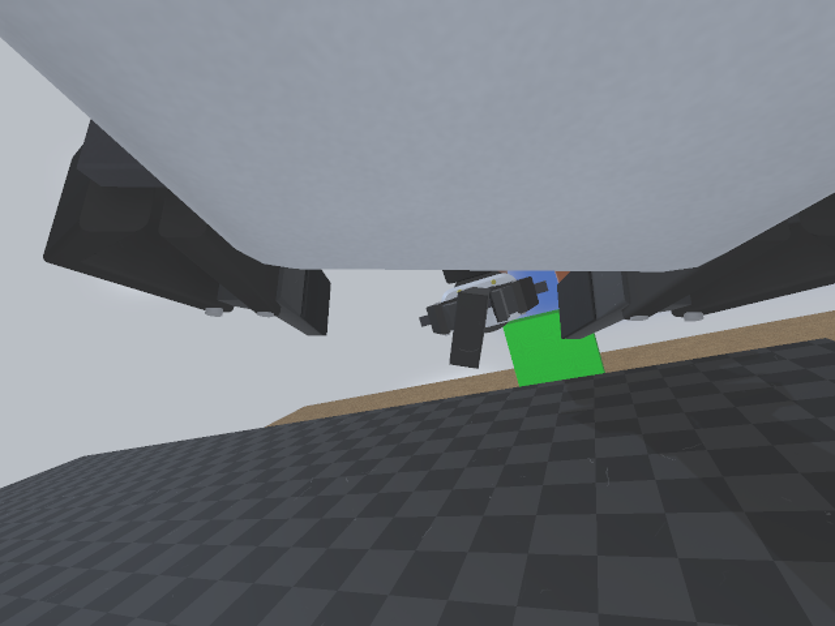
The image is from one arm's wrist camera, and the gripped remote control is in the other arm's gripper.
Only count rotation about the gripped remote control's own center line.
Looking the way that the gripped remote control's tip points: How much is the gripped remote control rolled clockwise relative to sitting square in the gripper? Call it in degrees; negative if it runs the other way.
-23.6
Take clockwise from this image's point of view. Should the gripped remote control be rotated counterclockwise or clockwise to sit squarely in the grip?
Counterclockwise
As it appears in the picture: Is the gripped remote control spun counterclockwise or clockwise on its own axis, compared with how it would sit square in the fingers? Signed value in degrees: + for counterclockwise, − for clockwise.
-23.6
